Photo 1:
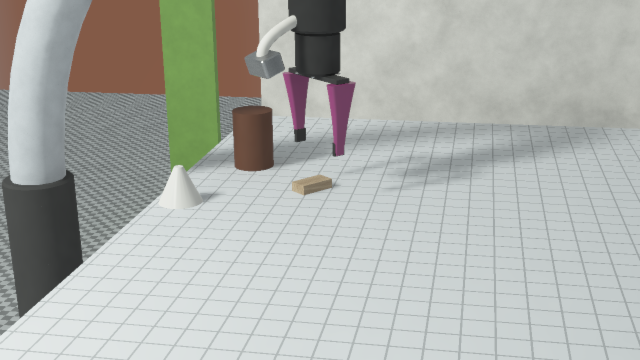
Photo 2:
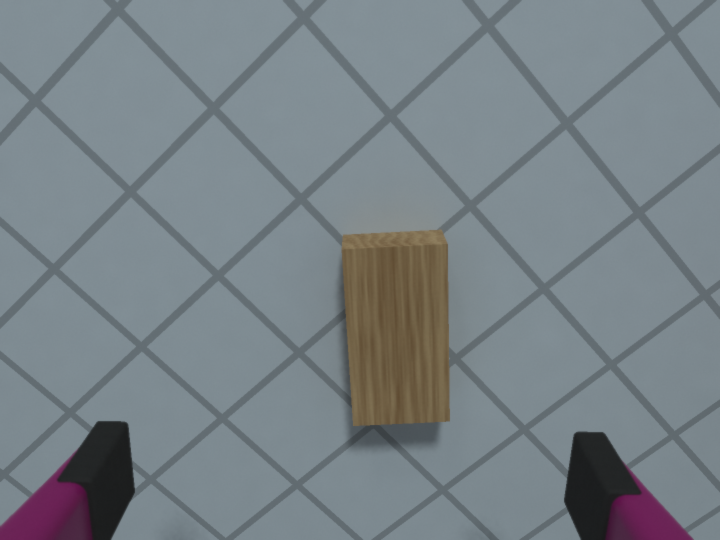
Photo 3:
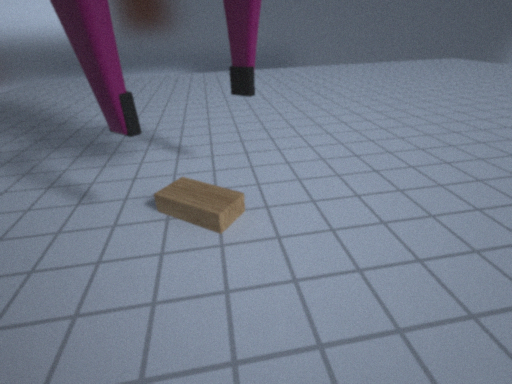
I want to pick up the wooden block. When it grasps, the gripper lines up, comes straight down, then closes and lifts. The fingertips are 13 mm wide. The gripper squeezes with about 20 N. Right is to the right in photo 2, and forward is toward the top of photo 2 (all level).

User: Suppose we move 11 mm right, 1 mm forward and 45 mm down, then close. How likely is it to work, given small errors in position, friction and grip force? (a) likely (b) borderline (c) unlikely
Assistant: b
